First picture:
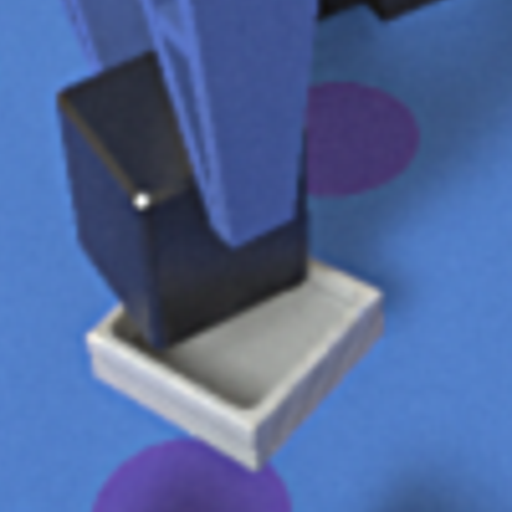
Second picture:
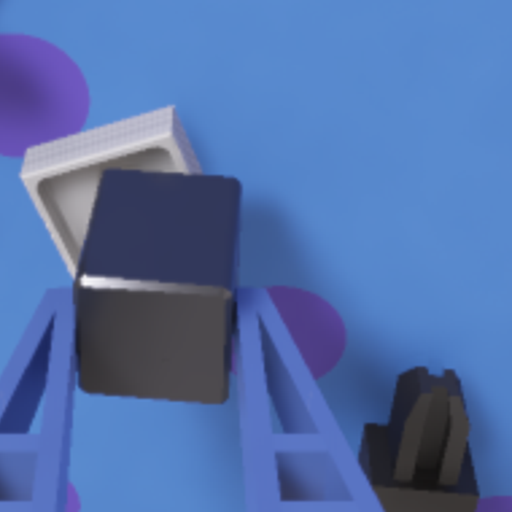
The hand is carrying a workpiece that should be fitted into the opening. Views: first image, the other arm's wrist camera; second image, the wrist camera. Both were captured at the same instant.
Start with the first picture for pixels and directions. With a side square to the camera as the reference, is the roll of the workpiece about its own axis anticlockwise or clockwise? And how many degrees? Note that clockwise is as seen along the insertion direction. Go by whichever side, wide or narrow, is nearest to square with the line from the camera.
25.8° anticlockwise
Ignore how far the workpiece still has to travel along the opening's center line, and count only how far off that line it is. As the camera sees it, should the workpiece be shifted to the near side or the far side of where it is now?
the near side
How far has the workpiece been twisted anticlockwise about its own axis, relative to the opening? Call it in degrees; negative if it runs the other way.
-21.0
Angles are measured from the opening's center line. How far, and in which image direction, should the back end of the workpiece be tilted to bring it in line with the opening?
2.4° to the left
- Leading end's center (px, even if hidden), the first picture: (192, 262)
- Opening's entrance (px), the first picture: (233, 311)
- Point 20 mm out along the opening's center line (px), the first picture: (215, 181)
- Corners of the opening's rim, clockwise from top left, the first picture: (102, 330), (219, 218), (365, 292), (249, 415)
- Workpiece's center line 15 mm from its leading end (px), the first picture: (183, 168)
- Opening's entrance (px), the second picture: (124, 218)
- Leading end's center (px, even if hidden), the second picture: (171, 225)
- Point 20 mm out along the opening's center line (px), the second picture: (112, 312)
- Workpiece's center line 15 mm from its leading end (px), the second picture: (159, 297)
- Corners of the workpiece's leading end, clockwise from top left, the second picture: (106, 169), (237, 177), (233, 280), (108, 270)
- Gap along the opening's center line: 0.3 cm
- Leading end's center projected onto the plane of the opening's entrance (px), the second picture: (171, 214)
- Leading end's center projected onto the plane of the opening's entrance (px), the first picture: (195, 277)
